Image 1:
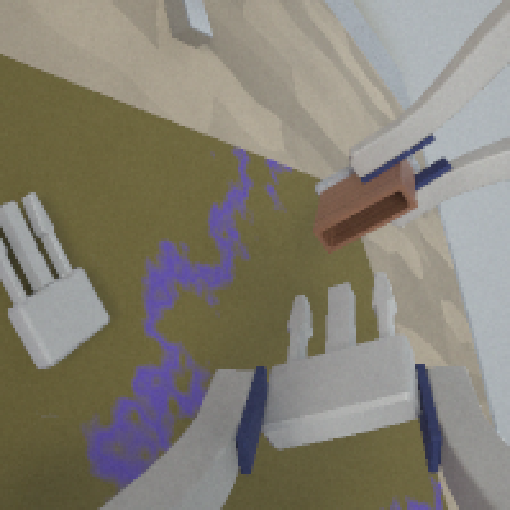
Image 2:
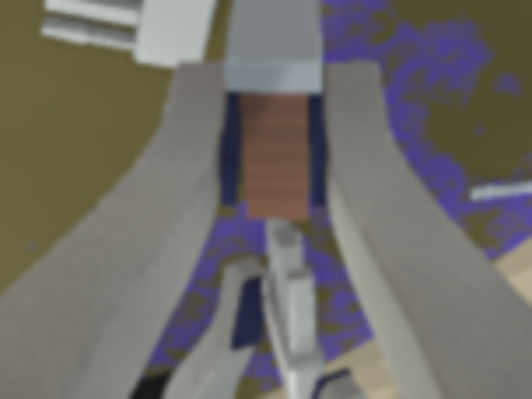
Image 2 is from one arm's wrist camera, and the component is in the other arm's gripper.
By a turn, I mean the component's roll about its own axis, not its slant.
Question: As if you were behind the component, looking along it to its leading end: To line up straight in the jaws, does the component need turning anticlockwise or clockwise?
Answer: Clockwise
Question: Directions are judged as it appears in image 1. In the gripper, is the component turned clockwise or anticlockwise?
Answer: Anticlockwise
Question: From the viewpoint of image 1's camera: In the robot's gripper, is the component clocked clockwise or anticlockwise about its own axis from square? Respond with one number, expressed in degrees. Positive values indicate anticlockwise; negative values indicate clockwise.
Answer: 18.1
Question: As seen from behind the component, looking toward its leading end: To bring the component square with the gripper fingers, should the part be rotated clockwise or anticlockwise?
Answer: Clockwise
